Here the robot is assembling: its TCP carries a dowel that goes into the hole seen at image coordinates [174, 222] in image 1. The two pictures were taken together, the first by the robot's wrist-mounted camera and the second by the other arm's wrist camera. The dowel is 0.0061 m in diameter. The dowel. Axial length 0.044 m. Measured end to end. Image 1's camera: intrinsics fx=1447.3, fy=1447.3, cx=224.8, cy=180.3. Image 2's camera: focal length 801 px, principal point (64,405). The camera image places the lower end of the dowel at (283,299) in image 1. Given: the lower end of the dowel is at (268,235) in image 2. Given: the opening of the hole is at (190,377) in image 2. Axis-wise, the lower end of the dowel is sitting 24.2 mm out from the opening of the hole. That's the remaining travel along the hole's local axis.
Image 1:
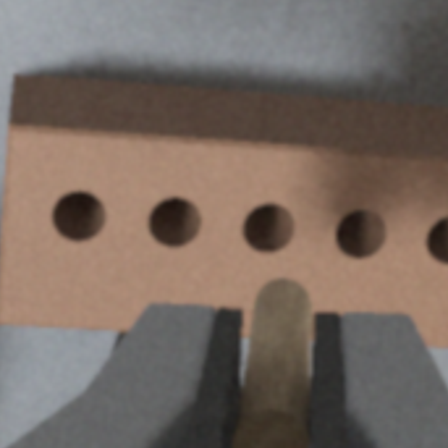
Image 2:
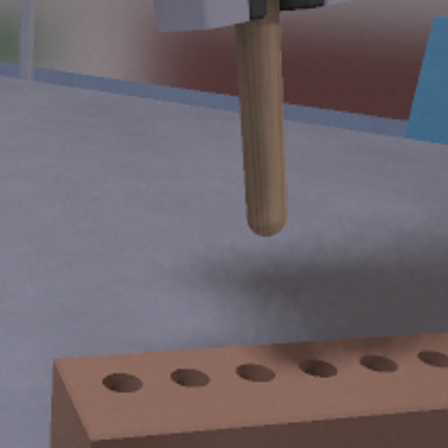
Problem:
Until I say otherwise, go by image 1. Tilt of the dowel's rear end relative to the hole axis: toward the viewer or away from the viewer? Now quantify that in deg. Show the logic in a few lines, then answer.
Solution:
Tip at (283,299)
30 mm back along its center line: (276,389)
If it were straight, that would be at (334,427)
The difference has a component of 50.8 px toward the viewer
At about 9.98 px/mm, that's 50.8 / 9.98 = 5.1 mm
Its rear end leans asin(5.1 / 30) = 10° that way, so its tip points away from the viewer
Final answer: toward, 10°
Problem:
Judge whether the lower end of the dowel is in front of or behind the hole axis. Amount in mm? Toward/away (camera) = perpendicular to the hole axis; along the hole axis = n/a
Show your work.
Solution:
Image 1: tip at (283,299), hole at (174,222)
Image 2: tip at (268,235), hole at (190,377)
Let g be the gap along the axis, d the offset away from image 1's camera, and s the offset to the right in image 1
s ≈ 9.3 mm
In image 1 it looks 10.9 mm out along the axis: 0.34 g + 0.94 d - 0.07 s = 10.9
In image 2 it looks 23.5 mm out along the axis: 0.89 g - 0.32 d + 0.34 s = 23.5
Solving: g = 24.1 mm, d = 3.6 mm
Final answer: behind, 3.6 mm
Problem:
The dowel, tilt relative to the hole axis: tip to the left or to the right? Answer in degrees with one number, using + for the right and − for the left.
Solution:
8
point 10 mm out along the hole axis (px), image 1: (181,250)
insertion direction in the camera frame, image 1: [-0.11, -0.31, 0.94]
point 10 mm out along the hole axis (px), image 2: (197,323)
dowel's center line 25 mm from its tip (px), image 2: (259,64)
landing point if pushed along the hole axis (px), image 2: (243,372)
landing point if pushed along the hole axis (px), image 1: (254,224)
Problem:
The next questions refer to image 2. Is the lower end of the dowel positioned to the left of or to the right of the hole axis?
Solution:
right
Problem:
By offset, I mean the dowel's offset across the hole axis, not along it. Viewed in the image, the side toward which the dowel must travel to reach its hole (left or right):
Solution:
Left
